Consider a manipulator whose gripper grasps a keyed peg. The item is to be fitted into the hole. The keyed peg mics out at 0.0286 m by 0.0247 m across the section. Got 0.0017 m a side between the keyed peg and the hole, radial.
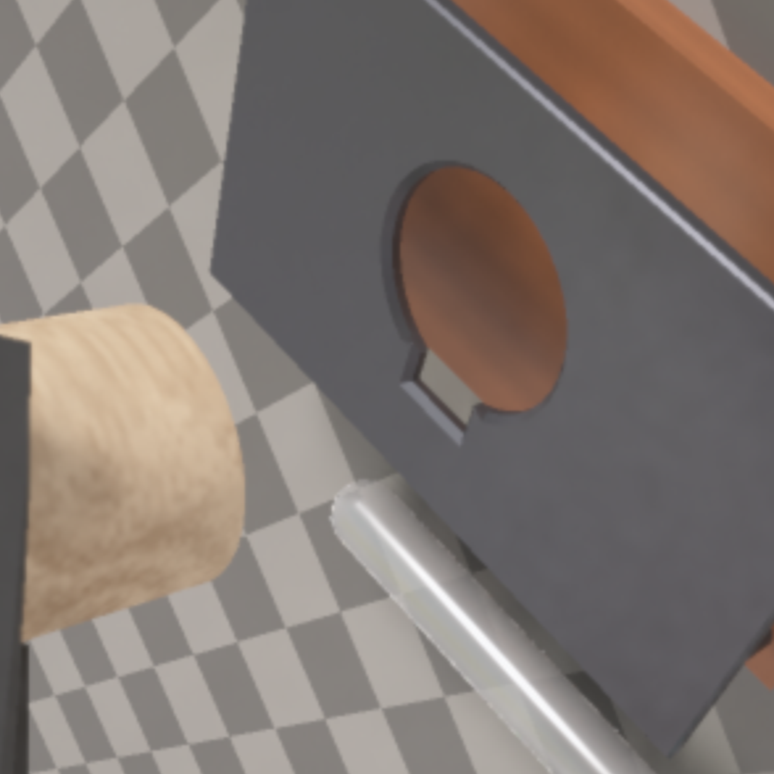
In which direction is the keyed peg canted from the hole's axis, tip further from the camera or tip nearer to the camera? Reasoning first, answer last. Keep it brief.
Tip at (160, 447)
10 mm back along its center line: (55, 472)
If it were straight, that would be at (57, 490)
The difference has a component of 3.8 px nearer to the camera
At about 4.44 px/mm, that's 3.8 / 4.44 = 0.9 mm
Its rear end leans asin(0.9 / 10) = 5° that way, so its tip points further from the camera
=> Further
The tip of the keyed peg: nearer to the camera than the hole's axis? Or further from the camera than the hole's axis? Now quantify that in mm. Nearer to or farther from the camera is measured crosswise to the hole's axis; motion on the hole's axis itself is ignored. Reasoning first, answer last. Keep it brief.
Tip at (160, 447), hole at (468, 298)
Gap along the axis ≈ 46.6 mm
Pushed straight in, it lands at (533, 291)
Its miss has a component of 62.6 px nearer to the camera
Scale that way ≈ 5.97 px/mm
Offset = 62.6 / 5.97 = 10.5 mm
=> 10.5 mm nearer
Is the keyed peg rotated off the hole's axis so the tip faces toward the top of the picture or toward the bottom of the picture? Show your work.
Tip at (160, 447)
10 mm back along its center line: (55, 472)
If it were straight, that would be at (57, 490)
The difference has a component of 17.3 px toward the top of the picture
At about 12.41 px/mm, that's 17.3 / 12.41 = 1.4 mm
Its rear end leans asin(1.4 / 10) = 8° that way, so its tip points toward the bottom of the picture
=> Down
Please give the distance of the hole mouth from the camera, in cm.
15.7 cm
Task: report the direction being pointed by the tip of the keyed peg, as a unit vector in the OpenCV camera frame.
[0.71, -0.29, 0.65]
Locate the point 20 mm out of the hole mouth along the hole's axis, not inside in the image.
(329, 355)
